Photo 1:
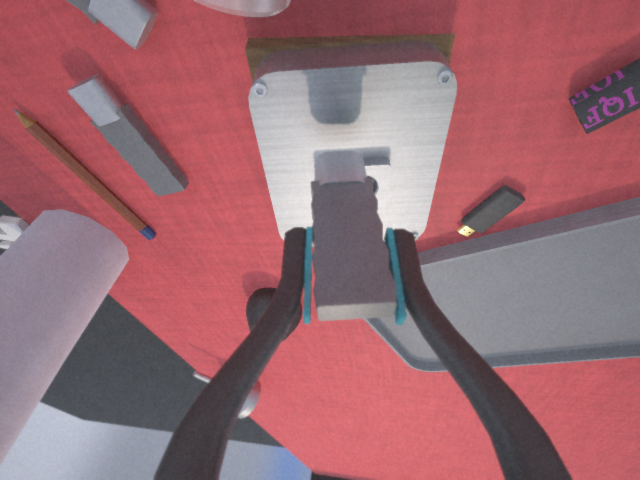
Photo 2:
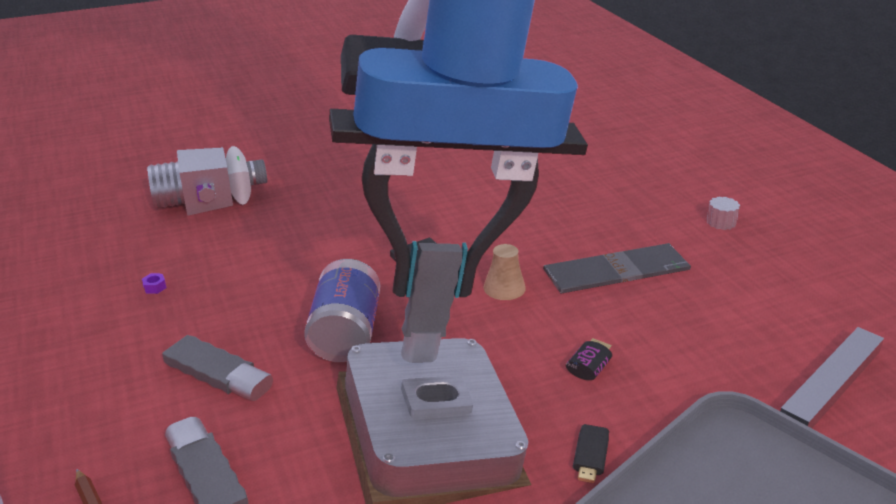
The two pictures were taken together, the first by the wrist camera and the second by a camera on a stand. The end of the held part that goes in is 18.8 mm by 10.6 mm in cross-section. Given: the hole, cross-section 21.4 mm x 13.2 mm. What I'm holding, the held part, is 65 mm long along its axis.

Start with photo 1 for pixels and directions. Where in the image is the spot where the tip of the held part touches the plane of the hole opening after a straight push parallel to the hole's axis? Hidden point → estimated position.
[338, 151]
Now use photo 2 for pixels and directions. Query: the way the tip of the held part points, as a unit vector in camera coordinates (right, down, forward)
[-0.18, 0.85, 0.49]
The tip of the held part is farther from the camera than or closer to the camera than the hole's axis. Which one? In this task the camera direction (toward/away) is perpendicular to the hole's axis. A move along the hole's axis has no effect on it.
Farther
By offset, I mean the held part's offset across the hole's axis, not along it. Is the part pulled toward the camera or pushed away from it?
pushed
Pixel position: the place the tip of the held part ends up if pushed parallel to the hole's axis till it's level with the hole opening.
[417, 368]
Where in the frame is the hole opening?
[437, 392]
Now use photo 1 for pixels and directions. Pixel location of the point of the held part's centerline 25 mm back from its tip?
[344, 207]
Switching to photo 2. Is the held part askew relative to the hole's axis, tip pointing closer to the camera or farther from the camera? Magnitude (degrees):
1° closer
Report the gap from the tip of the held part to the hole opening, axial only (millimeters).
7.5
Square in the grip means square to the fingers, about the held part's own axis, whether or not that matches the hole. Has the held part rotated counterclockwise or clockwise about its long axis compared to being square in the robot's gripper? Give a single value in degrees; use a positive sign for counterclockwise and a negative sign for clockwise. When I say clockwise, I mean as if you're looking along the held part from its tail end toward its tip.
4
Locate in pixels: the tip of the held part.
[418, 356]
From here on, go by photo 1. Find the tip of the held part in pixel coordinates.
[338, 162]
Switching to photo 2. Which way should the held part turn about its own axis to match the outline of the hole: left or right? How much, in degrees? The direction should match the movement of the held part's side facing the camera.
1° right
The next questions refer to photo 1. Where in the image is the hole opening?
[352, 188]
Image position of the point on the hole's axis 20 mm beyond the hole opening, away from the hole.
[355, 221]
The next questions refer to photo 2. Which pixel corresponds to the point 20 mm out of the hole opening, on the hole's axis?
[442, 360]
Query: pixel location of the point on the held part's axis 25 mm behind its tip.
[426, 316]
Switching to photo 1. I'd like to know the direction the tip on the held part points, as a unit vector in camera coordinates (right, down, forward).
[-0.04, -0.76, 0.65]
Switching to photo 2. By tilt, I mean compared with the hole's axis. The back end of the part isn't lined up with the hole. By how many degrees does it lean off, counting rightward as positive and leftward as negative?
+2°
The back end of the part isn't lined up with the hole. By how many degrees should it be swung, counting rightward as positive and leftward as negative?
-2°
